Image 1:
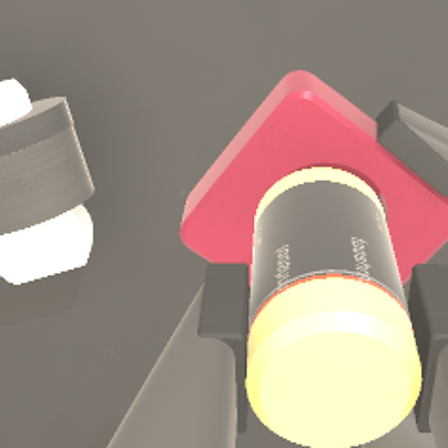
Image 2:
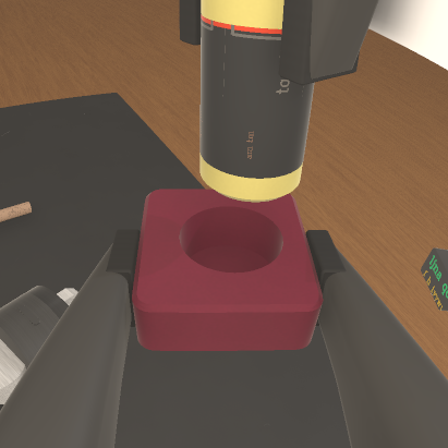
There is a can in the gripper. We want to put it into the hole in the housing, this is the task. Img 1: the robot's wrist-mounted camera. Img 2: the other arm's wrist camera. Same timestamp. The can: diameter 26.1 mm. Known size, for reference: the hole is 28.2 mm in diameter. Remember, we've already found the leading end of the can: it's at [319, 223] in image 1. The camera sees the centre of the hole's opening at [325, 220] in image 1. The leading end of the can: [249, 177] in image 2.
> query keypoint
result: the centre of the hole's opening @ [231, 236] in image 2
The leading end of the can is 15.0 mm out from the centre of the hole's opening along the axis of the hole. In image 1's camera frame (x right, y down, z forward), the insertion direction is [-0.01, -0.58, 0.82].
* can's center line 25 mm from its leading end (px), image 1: [325, 289]
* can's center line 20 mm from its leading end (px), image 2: [255, 107]
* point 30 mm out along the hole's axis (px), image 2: [238, 136]
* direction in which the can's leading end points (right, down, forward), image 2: [0.00, 0.73, 0.69]
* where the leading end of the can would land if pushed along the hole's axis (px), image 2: [245, 223]
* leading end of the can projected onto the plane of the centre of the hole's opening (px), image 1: [316, 191]
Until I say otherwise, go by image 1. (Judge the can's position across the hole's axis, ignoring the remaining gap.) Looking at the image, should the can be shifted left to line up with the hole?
No
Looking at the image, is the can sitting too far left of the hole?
Yes
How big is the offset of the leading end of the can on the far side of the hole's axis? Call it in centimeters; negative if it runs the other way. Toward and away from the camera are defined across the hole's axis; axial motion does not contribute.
-0.7
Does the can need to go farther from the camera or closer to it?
Farther from the camera, by 7 mm.
